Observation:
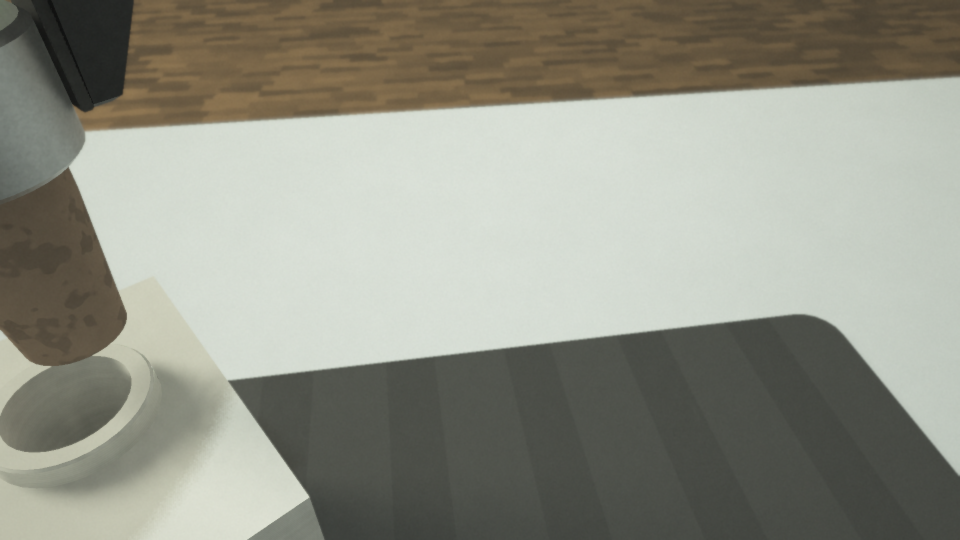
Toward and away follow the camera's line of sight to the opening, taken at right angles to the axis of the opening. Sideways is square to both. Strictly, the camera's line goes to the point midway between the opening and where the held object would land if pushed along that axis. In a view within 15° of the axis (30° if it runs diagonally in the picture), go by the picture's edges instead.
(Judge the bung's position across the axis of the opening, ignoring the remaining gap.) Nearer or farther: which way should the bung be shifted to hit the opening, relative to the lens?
Nearer
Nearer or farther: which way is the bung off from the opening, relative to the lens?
Farther
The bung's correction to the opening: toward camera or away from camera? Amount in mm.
Toward camera, 3.3 mm.
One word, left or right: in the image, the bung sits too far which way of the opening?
right
